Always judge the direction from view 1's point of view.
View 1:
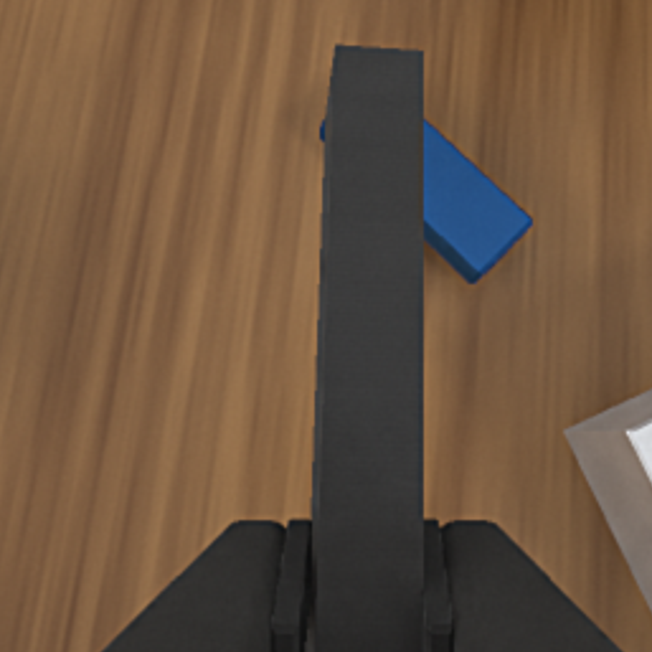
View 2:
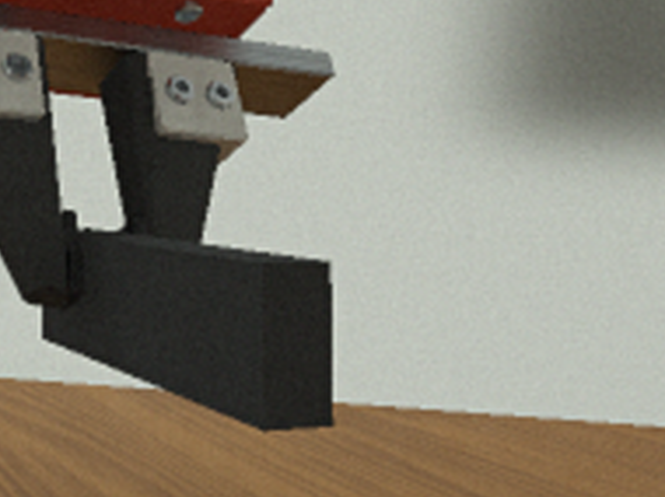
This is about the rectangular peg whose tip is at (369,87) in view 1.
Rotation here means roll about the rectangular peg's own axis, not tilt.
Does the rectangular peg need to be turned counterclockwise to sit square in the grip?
Yes

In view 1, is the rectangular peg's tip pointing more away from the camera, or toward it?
Away
